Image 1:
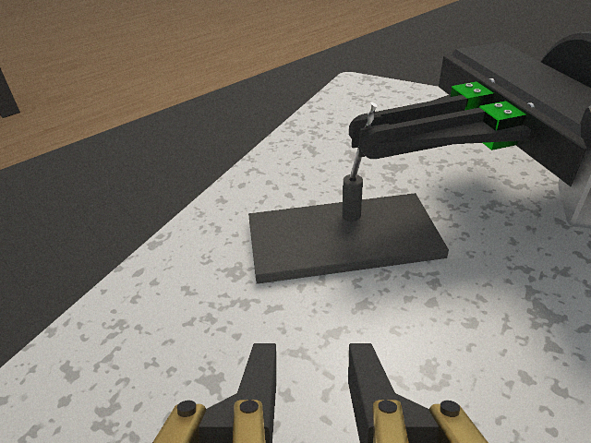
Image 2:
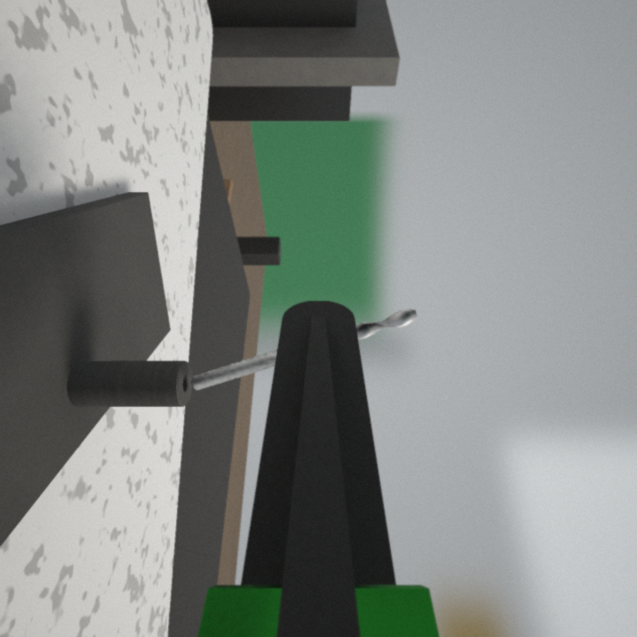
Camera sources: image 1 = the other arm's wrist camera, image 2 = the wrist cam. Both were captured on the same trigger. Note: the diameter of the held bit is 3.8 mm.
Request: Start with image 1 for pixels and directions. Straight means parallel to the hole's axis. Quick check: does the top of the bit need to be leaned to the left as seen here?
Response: Yes.

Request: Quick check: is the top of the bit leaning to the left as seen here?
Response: No.

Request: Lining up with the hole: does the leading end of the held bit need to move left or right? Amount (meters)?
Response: 0.0000 m

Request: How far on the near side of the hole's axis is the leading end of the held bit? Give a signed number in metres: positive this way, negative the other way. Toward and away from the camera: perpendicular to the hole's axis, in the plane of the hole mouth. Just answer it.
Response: 0.0000

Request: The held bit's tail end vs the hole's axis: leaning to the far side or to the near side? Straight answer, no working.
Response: Near side
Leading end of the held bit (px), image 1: (353, 176)
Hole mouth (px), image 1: (353, 179)
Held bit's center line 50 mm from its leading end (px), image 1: (370, 117)
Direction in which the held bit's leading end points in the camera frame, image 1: [-0.07, 0.50, 0.86]
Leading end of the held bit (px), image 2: (194, 383)
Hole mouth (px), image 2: (185, 383)
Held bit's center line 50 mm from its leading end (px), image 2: (379, 325)
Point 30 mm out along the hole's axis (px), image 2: (301, 383)
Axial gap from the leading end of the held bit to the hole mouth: 0.0023 m
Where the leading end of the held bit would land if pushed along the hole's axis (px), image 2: (185, 383)
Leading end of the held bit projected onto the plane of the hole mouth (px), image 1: (353, 179)

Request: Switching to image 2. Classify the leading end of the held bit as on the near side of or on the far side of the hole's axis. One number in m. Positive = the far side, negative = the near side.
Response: 0.0000

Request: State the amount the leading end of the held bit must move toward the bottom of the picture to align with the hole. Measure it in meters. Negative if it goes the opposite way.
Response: 0.0000
